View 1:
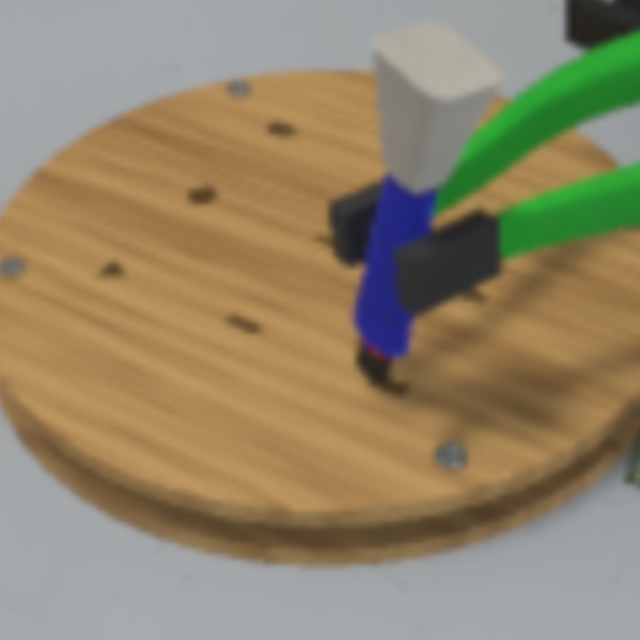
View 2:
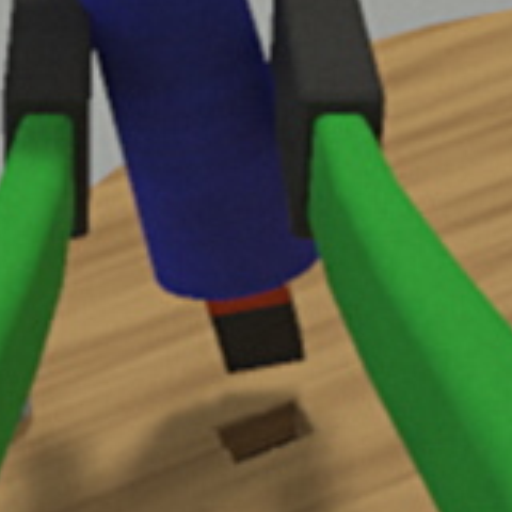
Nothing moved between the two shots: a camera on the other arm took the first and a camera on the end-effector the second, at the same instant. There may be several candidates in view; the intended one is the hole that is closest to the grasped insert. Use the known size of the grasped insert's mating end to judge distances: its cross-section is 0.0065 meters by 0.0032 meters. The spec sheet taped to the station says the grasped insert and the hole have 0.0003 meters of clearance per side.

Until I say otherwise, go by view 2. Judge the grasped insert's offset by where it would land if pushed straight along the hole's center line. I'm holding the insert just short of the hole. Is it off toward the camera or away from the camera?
It's off away from the camera.

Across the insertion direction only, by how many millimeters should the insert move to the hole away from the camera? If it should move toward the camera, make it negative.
-3.8 mm

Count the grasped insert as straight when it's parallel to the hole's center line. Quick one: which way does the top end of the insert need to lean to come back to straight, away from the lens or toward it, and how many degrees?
Away from the lens, 4°

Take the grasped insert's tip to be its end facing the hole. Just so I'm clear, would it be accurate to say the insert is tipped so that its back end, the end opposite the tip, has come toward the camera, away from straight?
Yes

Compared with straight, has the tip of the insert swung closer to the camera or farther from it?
farther

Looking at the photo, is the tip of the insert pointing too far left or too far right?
It's pointing too far right.

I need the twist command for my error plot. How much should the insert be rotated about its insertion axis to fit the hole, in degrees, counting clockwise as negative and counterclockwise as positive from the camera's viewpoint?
22°

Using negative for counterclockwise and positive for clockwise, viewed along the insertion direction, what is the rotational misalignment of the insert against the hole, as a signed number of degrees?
+22°
